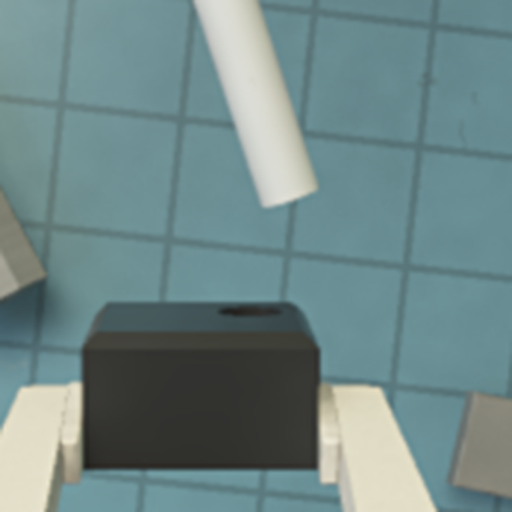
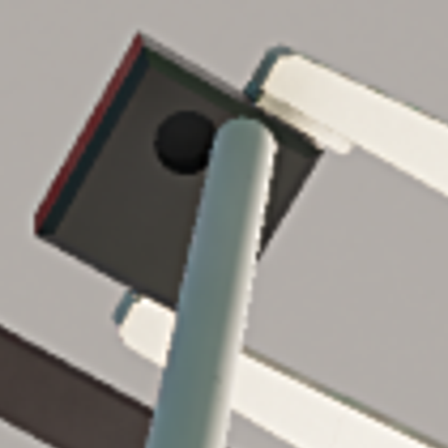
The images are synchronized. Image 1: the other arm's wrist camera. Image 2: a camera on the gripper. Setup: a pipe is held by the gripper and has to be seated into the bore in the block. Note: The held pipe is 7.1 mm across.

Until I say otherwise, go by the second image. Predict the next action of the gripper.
Tilt the pipe's back end 10.0° right and 16.0° up in the image, pivoting on its leading end. Move the pipe 5.8 mm left and 2.0 mm down in the image. Then guide it straight in.
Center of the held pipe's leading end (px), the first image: (290, 197)
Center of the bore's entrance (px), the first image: (249, 311)
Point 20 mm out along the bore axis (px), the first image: (250, 148)
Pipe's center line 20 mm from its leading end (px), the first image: (237, 34)
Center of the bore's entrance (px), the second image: (186, 143)
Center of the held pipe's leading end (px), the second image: (244, 146)
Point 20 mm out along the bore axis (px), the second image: (198, 172)
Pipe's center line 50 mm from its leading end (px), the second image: (200, 371)
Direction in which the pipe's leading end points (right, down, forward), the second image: [0.12, -0.60, 0.79]
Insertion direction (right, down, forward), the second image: [-0.06, -0.36, 0.93]
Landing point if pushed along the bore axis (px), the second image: (233, 126)
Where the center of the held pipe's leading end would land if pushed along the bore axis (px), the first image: (288, 316)

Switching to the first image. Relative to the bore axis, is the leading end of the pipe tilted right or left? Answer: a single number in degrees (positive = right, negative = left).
+19.0
